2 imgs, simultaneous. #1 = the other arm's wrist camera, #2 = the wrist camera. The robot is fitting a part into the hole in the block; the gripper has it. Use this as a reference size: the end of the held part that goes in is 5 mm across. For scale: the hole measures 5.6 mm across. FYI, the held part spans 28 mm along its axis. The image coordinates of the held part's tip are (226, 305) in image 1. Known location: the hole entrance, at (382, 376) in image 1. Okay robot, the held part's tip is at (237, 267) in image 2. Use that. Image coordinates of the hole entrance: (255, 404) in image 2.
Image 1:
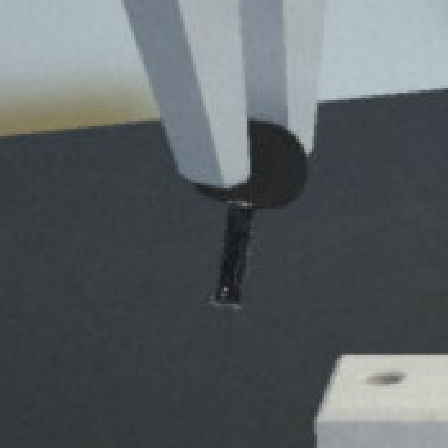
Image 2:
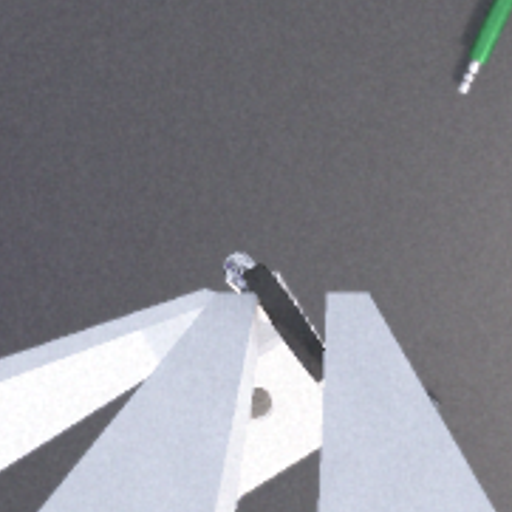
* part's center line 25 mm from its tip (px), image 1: (250, 143)
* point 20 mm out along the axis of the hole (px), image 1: (379, 240)
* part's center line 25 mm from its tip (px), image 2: (296, 331)
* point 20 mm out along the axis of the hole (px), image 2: (262, 469)
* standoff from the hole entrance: 8 mm
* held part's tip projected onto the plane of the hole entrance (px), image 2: (235, 251)
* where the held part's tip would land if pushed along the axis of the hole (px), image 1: (230, 352)

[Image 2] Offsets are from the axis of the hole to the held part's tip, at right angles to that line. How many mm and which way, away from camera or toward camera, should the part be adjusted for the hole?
27 mm away from the camera.

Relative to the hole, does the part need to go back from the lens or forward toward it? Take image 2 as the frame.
Back from the lens, 27 mm.

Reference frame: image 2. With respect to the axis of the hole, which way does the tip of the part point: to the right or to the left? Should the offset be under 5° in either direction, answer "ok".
left

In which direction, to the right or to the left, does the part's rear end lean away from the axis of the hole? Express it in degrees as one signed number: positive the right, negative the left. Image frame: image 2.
+16

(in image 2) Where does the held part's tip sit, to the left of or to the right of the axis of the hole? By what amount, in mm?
0 mm

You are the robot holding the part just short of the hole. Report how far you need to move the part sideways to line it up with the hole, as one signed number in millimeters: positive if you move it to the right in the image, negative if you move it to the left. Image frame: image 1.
+22 mm

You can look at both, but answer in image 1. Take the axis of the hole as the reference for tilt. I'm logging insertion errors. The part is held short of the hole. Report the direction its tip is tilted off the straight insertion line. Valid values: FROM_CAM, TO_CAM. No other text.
TO_CAM

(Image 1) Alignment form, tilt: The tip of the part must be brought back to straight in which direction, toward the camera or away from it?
The tip must be brought back 12° away from the camera.
